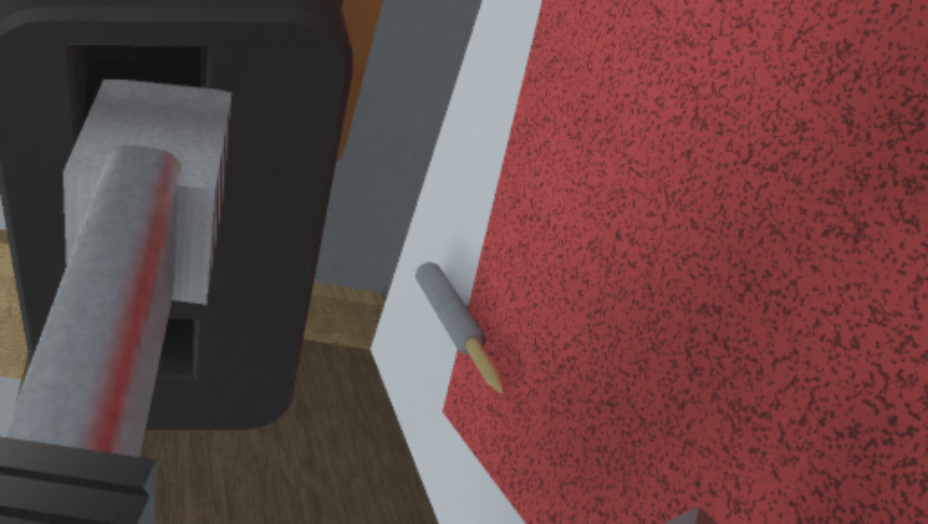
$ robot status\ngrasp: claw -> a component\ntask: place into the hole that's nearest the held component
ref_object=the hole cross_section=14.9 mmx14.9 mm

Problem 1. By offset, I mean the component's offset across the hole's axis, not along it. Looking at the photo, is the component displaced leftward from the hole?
No
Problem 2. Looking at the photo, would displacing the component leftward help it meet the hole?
Yes
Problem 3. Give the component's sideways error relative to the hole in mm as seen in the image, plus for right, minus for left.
+3.3 mm
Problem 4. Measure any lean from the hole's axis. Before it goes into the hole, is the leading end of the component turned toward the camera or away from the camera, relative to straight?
away
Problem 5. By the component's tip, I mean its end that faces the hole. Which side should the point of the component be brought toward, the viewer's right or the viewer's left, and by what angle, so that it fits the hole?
The viewer's left, 9°
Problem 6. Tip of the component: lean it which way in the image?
Left
